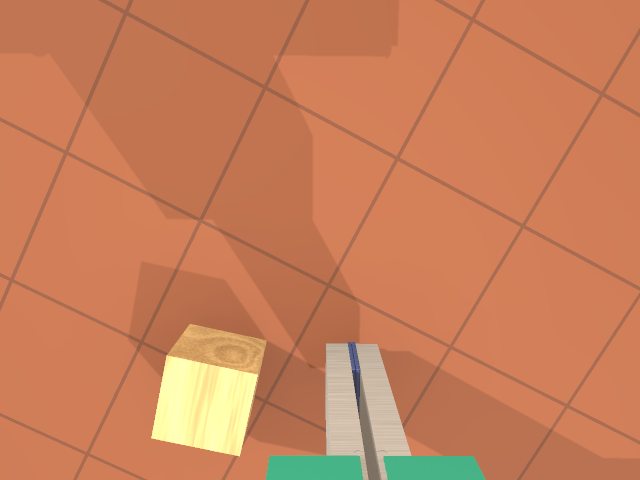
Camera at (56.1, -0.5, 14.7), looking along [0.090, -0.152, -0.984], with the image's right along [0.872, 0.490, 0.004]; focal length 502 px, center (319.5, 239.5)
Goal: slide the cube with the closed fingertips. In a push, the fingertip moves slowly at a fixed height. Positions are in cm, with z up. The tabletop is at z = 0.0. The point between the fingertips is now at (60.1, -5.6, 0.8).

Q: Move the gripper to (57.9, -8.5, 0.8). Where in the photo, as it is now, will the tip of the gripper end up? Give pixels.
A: (239, 418)

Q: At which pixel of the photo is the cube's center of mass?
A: (213, 385)

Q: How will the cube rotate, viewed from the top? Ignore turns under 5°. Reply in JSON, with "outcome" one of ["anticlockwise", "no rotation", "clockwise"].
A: {"outcome": "clockwise"}

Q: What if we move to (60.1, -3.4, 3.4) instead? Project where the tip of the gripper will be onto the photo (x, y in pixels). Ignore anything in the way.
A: (404, 343)

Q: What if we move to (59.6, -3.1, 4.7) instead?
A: (400, 345)
